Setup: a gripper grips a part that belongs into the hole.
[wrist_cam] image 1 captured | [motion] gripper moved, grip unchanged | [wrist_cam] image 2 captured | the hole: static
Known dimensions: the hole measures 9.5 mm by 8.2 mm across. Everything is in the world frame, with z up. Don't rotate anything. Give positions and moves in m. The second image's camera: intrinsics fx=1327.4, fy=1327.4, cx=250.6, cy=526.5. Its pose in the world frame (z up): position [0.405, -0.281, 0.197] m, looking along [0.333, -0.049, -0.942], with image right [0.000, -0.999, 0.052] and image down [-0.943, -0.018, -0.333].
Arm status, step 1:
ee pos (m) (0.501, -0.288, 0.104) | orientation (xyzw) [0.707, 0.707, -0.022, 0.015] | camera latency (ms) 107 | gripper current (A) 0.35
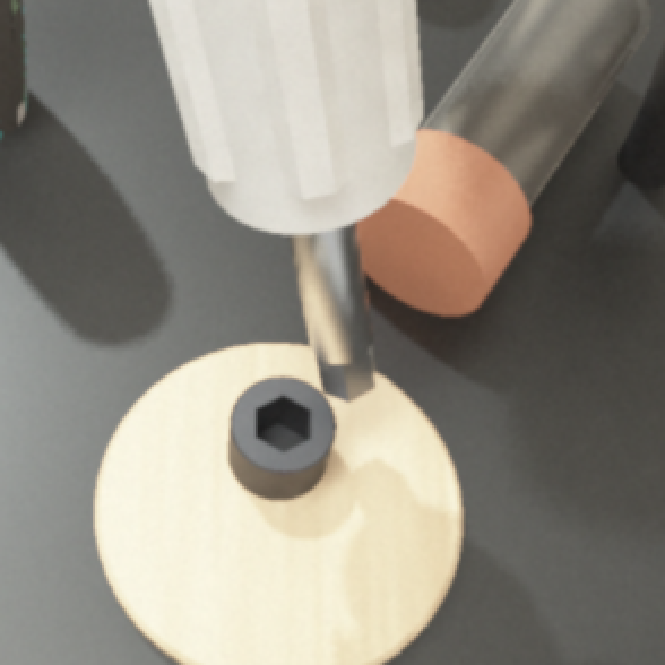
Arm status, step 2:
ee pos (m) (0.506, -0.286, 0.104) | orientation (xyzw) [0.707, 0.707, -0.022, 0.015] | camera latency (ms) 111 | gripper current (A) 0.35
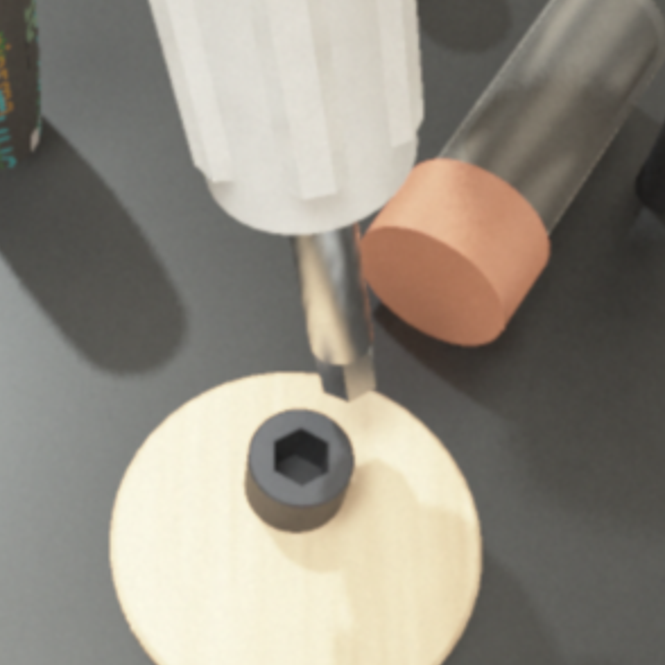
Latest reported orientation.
[0.707, 0.707, -0.022, 0.015]
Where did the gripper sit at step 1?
(0.501, -0.288, 0.104)
